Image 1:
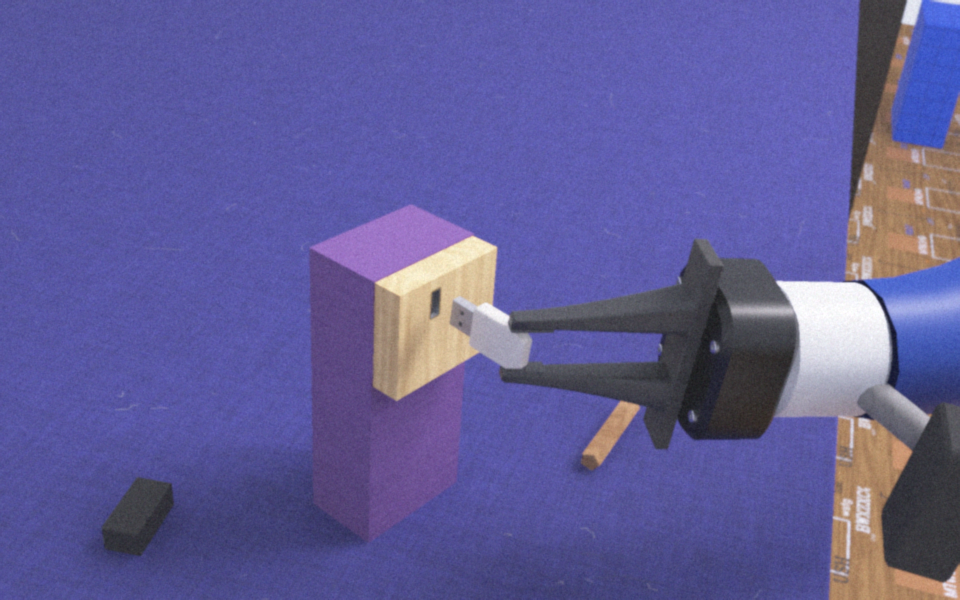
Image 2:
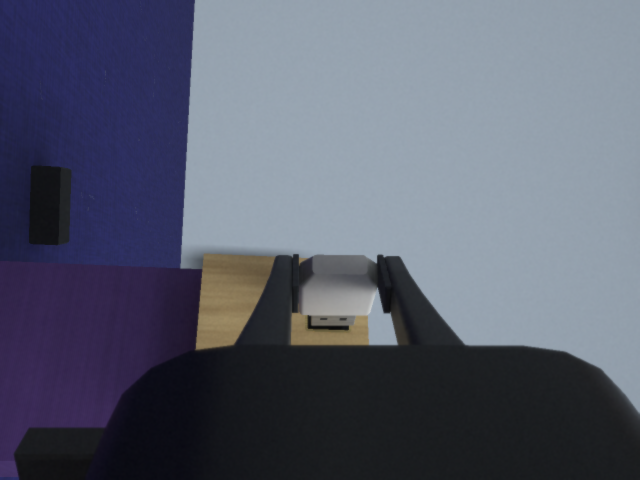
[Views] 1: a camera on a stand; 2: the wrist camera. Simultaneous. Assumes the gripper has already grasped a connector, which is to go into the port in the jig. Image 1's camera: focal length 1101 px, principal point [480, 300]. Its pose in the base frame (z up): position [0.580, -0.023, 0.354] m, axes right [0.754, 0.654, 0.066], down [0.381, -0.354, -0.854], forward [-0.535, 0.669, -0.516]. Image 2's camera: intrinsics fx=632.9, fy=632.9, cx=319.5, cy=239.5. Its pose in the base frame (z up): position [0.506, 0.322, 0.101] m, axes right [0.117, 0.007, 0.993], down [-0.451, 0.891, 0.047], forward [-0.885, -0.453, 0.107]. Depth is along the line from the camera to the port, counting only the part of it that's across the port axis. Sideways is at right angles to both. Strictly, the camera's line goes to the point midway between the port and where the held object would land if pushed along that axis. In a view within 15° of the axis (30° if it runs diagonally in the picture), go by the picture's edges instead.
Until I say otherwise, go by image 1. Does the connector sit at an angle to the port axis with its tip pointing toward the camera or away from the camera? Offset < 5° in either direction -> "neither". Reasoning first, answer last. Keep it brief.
Tip at [454, 309]
30 mm back along its center line: [512, 345]
If it were straight, that would be at [512, 340]
The difference has a component of 2.4 px away from the camera
At about 1.3 px/mm, that's 2.4 / 1.3 = 1.8 mm
Its rear end leans asin(1.8 / 30) = 3° that way, so its tip points toward the camera
=> neither
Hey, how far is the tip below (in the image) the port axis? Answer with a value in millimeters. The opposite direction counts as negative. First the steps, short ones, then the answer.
Tip at [454, 309], port at [435, 303]
Gap along the axis ≈ 8.5 mm
Pushed straight in, it lands at [438, 301]
Its miss has a component of 3.0 px up in the image
Scale that way ≈ 2.5 px/mm
Offset = 3.0 / 2.5 = 1.2 mm
=> -1.2
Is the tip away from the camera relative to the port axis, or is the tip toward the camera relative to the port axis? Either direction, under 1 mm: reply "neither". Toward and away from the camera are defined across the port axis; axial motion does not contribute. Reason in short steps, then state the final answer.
Image 1: tip at [454, 309], port at [435, 303]
Image 2: tip at [332, 318], port at [328, 322]
Let g be the gap along the axis, d the offset away from image 1's camera, and s the offset downward in image 1
s ≈ -1.2 mm
In image 1 it looks 7.9 mm out along the axis: 0.83 g + 0.56 d = 7.9
In image 2 it looks 1.4 mm out along the axis: 0.36 g - 0.89 d + 0.3 s = 1.4
Solving: g = 8.5 mm, d = 1.5 mm
=> Away
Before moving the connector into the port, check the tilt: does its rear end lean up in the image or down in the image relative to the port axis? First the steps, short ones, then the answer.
Tip at [454, 309]
30 mm back along its center line: [512, 345]
If it were straight, that would be at [512, 340]
The difference has a component of 4.9 px down in the image
At about 2.61 px/mm, that's 4.9 / 2.61 = 1.9 mm
Its rear end leans asin(1.9 / 30) = 4° that way, so its tip points up in the image
=> Down
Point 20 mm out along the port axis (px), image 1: [472, 323]
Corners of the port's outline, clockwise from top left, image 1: [431, 292], [440, 288], [438, 314], [430, 318]
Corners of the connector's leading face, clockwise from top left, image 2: [310, 310], [353, 310], [353, 325], [310, 325]
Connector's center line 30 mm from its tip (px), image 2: [338, 276]
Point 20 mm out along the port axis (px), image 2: [337, 296]
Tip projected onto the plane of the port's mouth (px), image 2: [328, 328]
